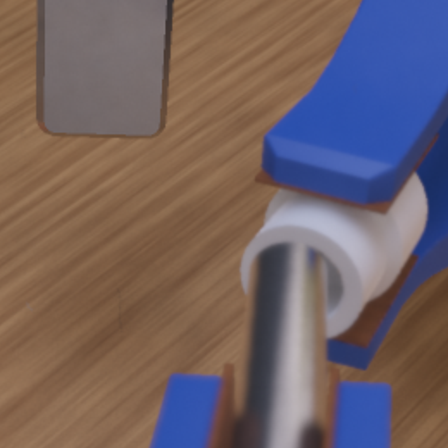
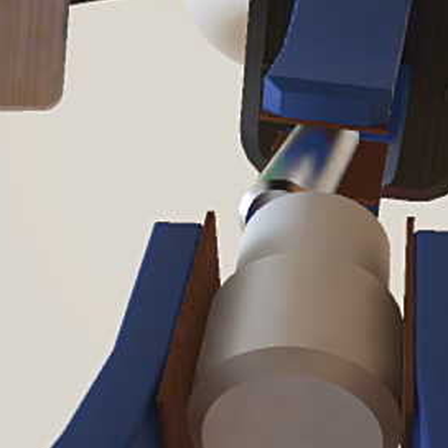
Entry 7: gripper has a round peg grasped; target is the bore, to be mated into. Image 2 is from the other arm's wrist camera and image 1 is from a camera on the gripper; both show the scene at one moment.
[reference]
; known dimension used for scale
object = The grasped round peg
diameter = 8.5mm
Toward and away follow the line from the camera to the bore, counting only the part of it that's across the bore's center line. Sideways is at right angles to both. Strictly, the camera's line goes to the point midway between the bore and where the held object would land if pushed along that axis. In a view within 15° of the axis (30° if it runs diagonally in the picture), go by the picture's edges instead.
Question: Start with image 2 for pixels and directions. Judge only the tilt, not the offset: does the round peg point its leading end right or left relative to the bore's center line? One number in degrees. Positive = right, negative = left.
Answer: -7
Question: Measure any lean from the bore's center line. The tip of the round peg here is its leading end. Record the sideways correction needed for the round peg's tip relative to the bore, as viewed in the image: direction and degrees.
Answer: Right, 7°
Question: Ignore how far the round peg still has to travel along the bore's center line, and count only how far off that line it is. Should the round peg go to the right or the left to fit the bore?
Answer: It should go to the right.
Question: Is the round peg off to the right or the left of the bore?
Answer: It's off to the left.
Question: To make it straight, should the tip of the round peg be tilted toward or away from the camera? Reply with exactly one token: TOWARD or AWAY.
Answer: AWAY
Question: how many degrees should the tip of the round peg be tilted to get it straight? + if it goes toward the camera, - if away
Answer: -19°
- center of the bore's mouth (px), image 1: (300, 283)
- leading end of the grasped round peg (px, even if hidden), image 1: (288, 269)
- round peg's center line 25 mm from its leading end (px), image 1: (279, 428)
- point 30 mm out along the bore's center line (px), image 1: (188, 436)
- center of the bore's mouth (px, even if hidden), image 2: (316, 251)
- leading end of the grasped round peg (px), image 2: (277, 221)
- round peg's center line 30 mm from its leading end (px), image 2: (321, 147)
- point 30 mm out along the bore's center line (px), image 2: (335, 94)
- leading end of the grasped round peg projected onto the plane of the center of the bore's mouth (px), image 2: (272, 249)
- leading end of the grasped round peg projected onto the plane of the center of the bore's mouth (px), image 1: (303, 250)
